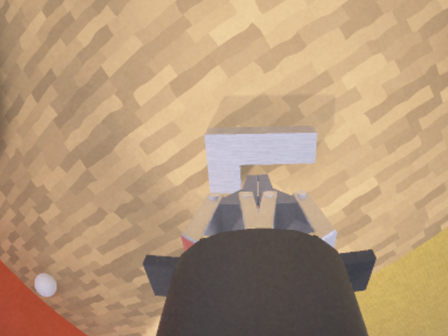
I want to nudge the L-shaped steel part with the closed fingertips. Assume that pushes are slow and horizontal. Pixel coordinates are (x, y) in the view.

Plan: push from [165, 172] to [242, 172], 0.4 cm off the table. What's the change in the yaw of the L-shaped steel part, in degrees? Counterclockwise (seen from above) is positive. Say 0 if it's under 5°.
15
